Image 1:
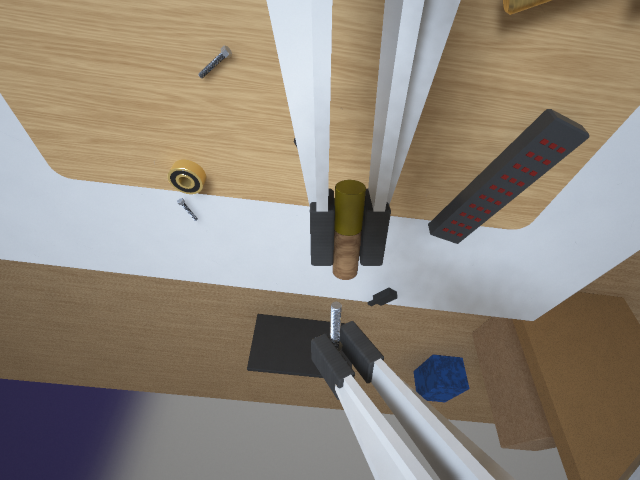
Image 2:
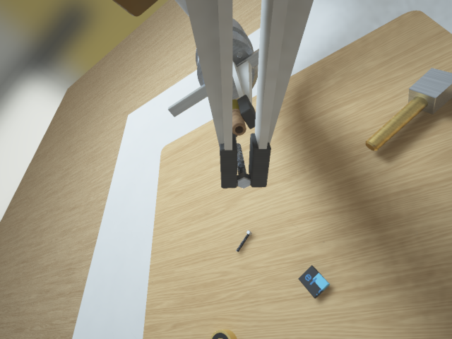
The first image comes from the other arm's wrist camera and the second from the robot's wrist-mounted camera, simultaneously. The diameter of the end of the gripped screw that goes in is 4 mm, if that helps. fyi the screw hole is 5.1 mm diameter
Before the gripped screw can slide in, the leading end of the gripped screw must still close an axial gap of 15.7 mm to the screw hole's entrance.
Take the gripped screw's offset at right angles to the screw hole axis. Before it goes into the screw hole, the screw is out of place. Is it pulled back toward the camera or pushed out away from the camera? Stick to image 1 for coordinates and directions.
Pulled back
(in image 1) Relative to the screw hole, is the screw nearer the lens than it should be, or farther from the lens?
Nearer
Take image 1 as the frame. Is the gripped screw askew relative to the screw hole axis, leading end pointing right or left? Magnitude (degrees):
0°
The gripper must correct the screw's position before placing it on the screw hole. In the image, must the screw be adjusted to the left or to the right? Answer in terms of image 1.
To the right
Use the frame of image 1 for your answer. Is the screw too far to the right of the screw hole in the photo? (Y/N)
N
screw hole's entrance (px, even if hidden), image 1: [344, 271]
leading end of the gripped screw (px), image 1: [336, 305]
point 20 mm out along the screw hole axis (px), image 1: [342, 310]
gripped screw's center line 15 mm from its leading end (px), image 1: [335, 330]
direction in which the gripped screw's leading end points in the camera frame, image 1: [0.00, -0.79, -0.62]
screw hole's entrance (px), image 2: [239, 129]
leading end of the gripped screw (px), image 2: [237, 145]
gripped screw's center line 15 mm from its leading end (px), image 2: [240, 163]
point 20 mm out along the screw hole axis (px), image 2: [243, 150]
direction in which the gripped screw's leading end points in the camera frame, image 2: [-0.07, -0.66, 0.75]
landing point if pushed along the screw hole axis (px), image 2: [234, 130]
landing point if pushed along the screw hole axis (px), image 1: [337, 274]
